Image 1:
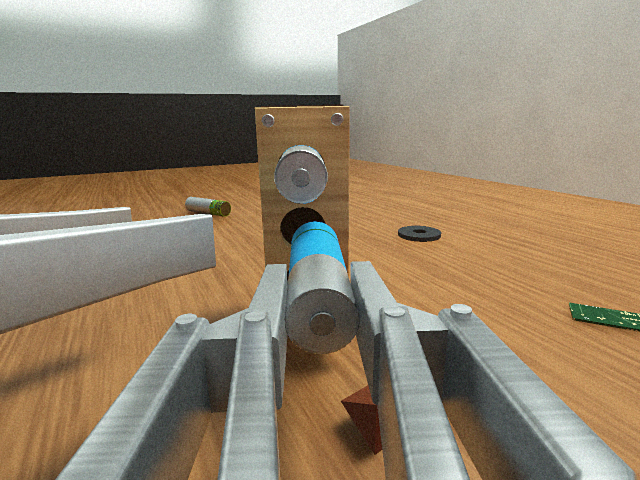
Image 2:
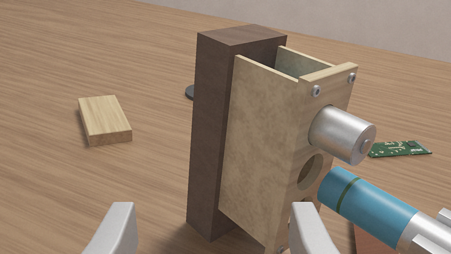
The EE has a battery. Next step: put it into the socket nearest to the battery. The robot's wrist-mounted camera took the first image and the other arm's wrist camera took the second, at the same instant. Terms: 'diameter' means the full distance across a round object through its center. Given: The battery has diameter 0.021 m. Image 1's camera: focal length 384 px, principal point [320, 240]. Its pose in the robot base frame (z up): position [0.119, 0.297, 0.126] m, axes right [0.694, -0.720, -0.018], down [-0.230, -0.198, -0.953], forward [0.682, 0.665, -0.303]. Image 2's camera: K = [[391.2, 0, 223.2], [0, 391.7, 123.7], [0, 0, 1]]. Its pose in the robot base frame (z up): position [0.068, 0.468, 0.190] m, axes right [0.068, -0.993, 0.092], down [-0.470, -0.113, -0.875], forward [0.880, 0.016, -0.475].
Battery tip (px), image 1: [314, 243]
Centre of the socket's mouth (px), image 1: [303, 229]
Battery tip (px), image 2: [328, 183]
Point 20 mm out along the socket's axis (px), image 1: [303, 243]
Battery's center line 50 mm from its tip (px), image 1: [319, 291]
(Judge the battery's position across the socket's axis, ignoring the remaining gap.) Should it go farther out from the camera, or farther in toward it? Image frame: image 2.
Farther in toward the camera, 6.6 mm.
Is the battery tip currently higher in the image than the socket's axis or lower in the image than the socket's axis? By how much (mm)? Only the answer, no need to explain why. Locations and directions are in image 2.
Lower, 0.3 mm
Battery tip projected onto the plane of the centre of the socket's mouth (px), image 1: [314, 237]
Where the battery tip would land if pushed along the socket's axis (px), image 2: [314, 175]
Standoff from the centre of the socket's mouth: 9.0 mm
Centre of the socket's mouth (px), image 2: [310, 172]
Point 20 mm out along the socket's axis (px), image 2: [343, 192]
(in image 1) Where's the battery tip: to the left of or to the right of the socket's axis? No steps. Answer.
Right
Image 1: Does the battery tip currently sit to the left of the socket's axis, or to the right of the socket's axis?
Right
